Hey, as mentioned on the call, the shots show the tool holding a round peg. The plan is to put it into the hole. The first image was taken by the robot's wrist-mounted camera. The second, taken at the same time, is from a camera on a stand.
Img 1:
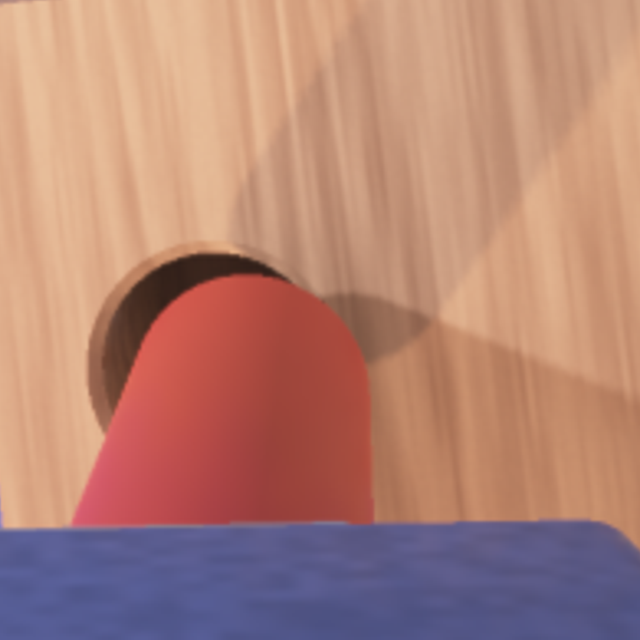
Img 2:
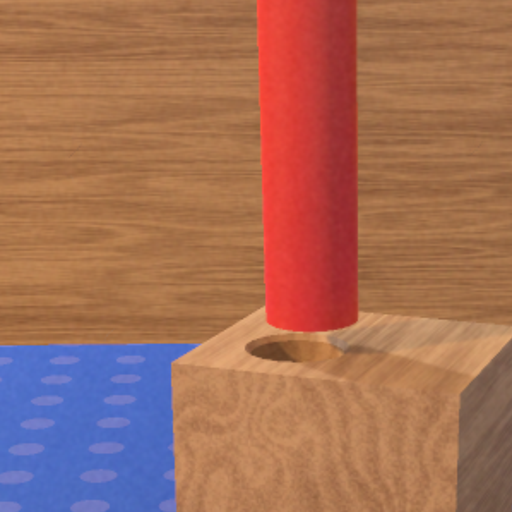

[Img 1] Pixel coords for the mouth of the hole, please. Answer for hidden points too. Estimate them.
(215, 372)
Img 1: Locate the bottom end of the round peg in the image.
(251, 393)
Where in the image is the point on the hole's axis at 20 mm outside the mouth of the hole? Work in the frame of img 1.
(198, 433)
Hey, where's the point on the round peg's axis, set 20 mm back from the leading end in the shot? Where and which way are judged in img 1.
(237, 468)
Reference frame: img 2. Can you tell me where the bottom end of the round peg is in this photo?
(312, 318)
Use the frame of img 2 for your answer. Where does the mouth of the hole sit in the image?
(297, 347)
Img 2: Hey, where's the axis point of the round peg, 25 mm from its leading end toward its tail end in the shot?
(310, 216)
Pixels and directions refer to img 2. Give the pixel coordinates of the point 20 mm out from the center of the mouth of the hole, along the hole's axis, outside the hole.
(297, 266)
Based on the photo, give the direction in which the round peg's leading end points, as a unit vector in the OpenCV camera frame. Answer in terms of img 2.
[0.01, 0.93, 0.37]
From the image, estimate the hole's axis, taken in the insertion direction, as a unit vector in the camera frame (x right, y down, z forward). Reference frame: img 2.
[0.00, 0.94, 0.35]
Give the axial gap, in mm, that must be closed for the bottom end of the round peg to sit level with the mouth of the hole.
7.6 mm
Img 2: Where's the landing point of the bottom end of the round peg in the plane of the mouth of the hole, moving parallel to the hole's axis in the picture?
(312, 349)
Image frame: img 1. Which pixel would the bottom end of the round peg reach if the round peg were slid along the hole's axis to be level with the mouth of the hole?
(255, 371)
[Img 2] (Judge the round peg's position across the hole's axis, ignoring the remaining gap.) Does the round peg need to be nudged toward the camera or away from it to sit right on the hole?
Away from it
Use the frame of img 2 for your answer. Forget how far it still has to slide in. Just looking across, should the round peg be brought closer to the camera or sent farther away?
farther away
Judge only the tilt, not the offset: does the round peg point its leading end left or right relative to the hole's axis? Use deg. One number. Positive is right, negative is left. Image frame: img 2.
+1
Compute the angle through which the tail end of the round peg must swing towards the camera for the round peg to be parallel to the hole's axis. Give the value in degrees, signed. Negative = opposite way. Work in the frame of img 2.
-2
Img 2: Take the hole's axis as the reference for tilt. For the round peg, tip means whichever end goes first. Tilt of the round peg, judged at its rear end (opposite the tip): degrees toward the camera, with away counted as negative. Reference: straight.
2°
